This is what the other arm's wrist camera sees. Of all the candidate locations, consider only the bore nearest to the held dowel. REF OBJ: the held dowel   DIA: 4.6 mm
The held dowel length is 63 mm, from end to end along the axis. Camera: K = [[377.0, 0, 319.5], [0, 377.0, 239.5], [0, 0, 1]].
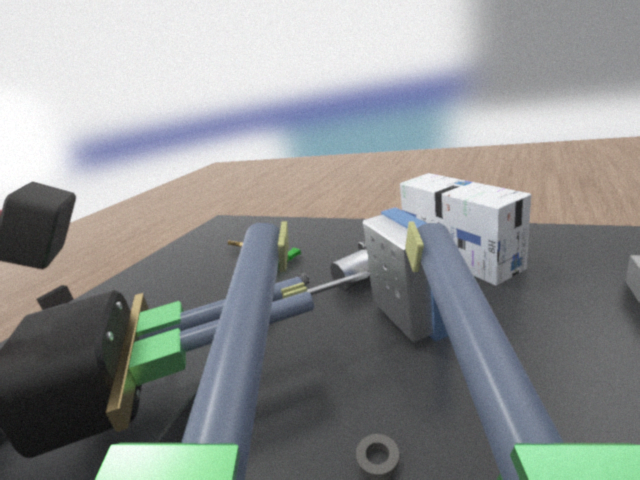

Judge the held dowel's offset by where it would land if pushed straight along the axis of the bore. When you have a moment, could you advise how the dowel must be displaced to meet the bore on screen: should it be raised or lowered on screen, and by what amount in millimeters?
Raised, 1 mm
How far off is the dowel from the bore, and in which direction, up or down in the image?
1 mm down
